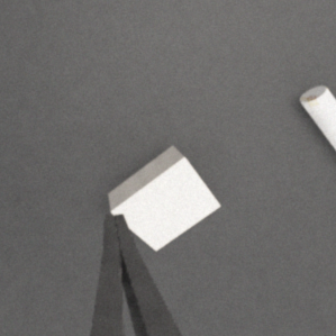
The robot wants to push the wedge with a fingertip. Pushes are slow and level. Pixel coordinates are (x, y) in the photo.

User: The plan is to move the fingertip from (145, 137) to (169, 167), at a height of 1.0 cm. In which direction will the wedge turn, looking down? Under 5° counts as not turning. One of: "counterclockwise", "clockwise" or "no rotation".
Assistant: clockwise
